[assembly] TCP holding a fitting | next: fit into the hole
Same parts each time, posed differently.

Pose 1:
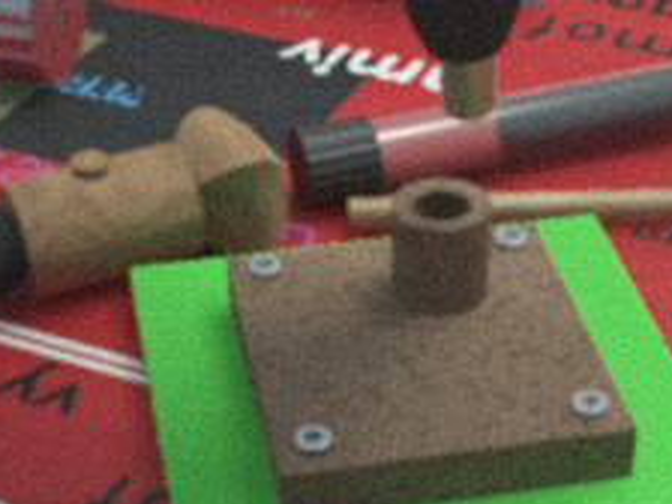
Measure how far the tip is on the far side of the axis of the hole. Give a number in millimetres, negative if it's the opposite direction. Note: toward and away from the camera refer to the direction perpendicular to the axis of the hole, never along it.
-4
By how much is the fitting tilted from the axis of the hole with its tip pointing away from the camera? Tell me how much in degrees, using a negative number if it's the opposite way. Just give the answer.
10.7
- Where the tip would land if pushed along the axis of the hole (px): (466, 218)
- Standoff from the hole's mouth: 17 mm

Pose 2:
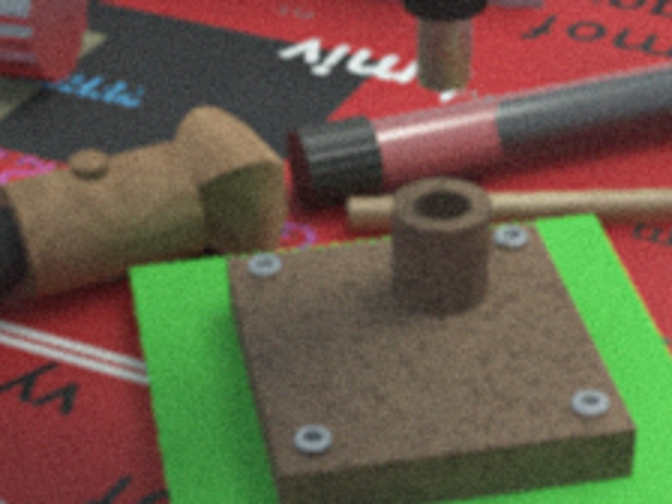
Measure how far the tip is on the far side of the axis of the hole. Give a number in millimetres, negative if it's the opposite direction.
0
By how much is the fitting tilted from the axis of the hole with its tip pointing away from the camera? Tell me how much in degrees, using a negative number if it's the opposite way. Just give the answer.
0.0
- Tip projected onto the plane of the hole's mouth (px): (441, 204)
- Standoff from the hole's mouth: 19 mm

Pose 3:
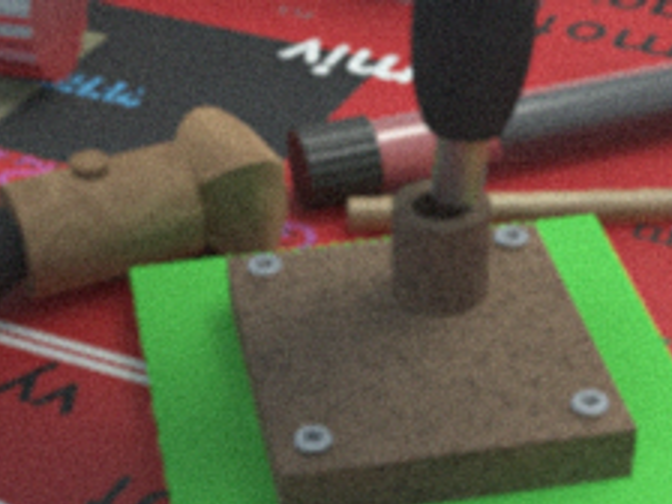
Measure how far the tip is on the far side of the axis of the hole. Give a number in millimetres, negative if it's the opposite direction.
0
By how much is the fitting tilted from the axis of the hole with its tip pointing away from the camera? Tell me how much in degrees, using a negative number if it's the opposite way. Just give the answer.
-1.7
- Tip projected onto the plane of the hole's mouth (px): (456, 204)
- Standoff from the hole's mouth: 2 mm
